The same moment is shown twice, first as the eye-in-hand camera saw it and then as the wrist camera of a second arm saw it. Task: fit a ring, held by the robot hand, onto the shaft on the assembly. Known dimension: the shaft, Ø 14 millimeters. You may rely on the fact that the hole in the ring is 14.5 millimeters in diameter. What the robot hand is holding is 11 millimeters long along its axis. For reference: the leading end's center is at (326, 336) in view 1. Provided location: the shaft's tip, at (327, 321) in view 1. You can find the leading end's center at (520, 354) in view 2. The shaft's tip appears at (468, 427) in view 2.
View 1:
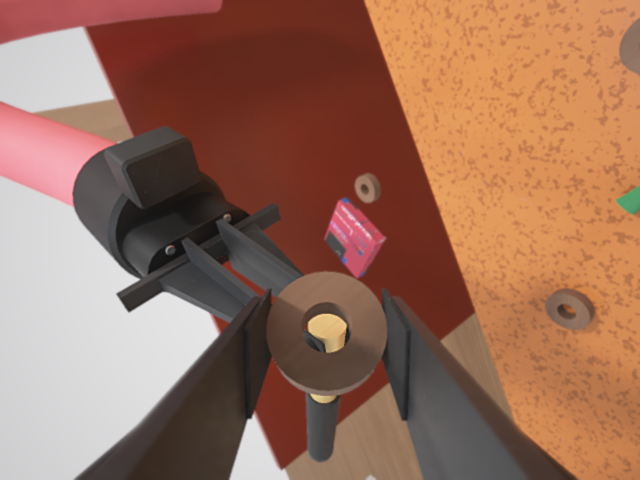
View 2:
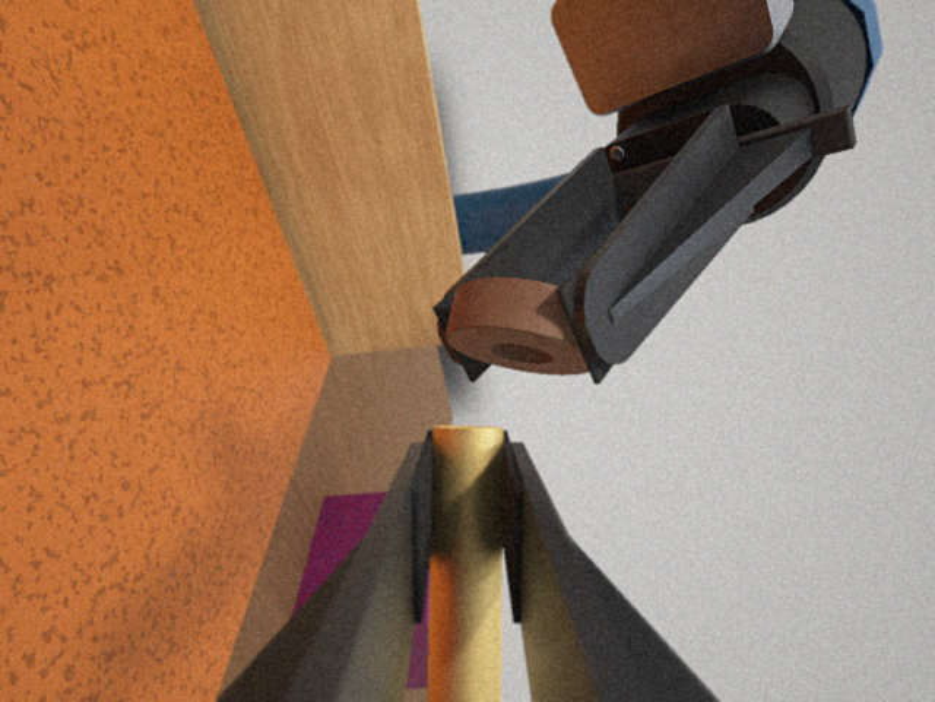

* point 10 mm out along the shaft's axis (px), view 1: (328, 305)
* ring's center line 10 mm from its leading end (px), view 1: (326, 327)
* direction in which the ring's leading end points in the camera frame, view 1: [0.02, 0.50, 0.87]
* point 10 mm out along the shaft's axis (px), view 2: (469, 376)
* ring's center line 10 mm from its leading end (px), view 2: (528, 311)
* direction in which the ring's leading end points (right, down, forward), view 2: [-0.20, 0.95, -0.24]
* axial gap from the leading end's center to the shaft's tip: 16 mm
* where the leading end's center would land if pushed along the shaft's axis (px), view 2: (520, 426)
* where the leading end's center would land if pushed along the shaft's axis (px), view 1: (325, 360)

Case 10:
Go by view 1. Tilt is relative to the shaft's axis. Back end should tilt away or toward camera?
away

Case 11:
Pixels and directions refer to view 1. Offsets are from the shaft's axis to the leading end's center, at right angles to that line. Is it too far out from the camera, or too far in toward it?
Too far in toward the camera, 15 mm.

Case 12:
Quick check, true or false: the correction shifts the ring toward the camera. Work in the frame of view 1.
False
